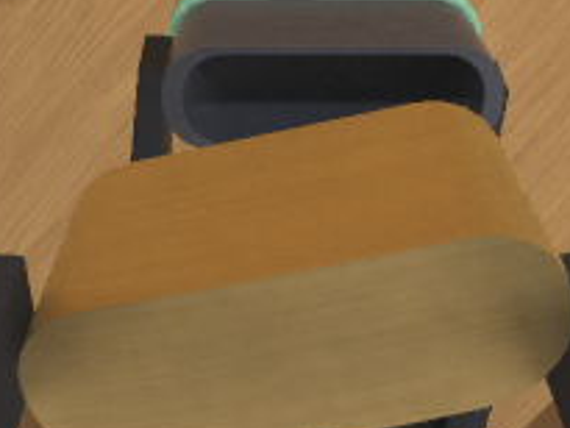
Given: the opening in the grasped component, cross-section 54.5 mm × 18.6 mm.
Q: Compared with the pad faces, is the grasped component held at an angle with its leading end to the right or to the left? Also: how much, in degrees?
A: 0°
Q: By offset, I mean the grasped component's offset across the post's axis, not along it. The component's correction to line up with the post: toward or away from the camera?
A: Toward
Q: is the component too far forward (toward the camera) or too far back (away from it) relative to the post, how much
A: too far back, 4 mm
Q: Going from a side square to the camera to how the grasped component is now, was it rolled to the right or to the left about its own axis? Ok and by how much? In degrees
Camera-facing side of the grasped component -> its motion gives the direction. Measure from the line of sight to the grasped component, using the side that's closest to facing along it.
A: Left, 11°
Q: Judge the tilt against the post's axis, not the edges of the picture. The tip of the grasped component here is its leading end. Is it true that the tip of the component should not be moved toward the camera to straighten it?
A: No
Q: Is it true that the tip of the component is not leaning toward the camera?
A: Yes
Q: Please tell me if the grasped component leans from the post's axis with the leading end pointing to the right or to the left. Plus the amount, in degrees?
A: 0°
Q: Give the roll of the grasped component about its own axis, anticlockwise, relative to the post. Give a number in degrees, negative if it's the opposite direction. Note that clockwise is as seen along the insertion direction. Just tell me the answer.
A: 13
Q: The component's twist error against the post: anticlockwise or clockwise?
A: The twist error is anticlockwise.
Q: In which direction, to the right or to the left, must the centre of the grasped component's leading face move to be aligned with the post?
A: Right
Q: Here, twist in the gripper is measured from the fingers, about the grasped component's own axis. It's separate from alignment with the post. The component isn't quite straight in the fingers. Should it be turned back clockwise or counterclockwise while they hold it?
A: It should be turned back clockwise, 13 degrees.
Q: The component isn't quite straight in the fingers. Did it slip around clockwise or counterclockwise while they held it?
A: It slipped around counterclockwise, 13 degrees.
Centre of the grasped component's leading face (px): (287, 208)
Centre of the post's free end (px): (335, 100)
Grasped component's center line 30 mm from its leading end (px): (291, 354)
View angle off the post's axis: 26°
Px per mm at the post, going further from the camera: 5.8
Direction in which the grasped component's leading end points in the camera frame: [0.00, -0.41, 0.91]
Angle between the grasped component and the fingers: 0°
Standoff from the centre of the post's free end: 23 mm
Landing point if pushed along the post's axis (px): (284, 125)
